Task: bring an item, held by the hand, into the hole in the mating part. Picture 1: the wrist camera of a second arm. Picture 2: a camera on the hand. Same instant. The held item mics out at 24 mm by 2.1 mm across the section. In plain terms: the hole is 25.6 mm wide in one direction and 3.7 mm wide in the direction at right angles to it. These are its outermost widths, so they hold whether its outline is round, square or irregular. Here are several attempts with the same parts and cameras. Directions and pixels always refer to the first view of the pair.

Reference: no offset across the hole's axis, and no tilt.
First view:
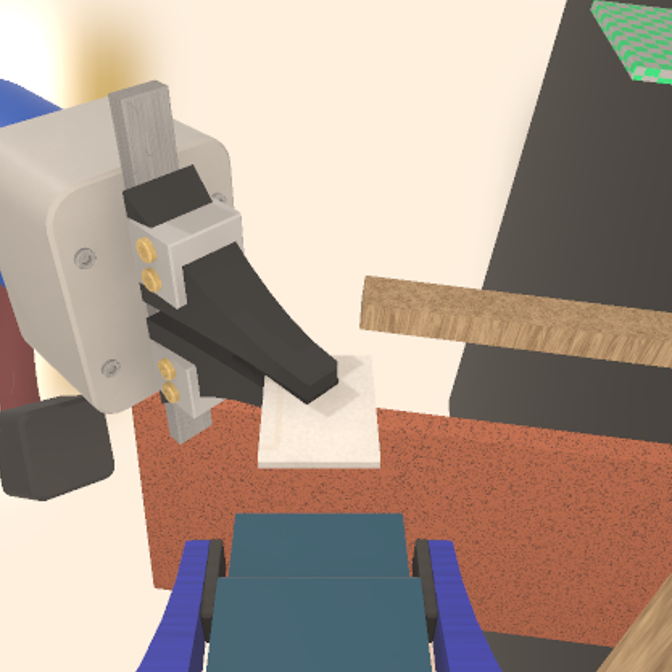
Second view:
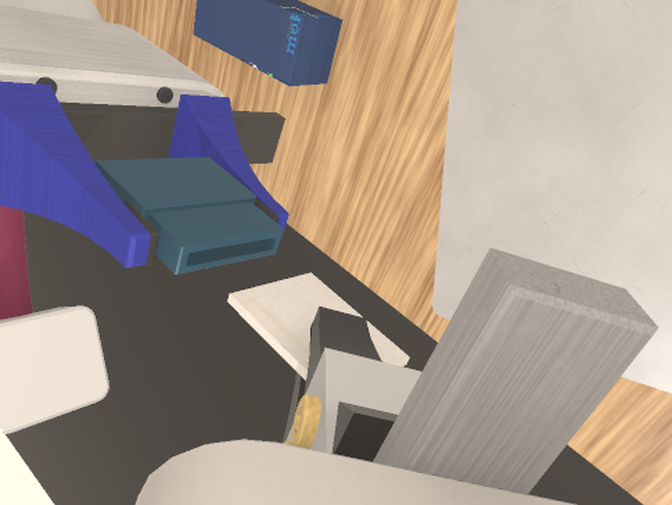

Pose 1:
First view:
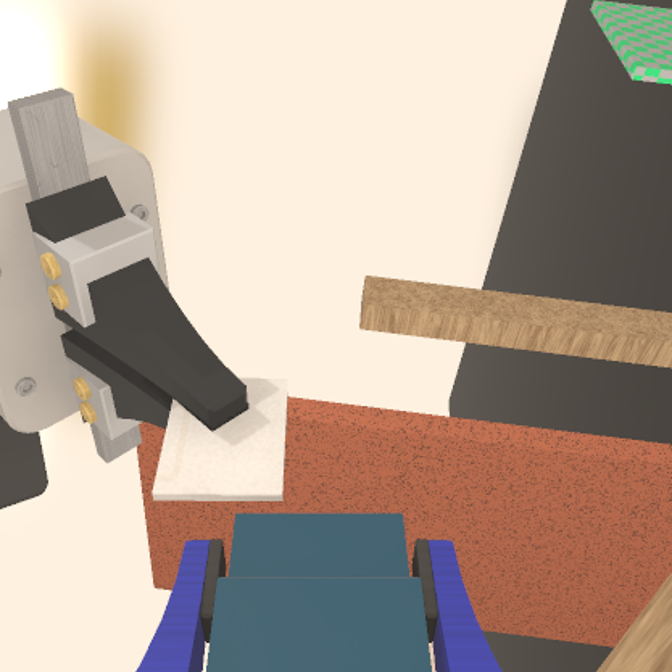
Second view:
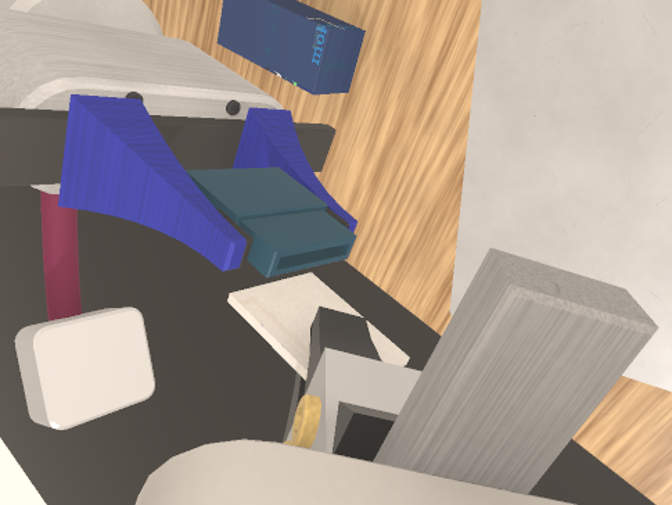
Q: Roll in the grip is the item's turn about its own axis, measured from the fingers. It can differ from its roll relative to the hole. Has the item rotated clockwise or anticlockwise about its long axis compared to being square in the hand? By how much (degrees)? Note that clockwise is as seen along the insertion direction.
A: 0°

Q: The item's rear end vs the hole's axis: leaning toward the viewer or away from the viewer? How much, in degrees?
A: 0°

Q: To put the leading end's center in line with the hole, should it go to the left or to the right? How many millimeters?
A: Right, 18.8 mm
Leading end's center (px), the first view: (217, 498)
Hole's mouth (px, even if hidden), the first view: (319, 525)
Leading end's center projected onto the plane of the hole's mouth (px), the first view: (214, 521)
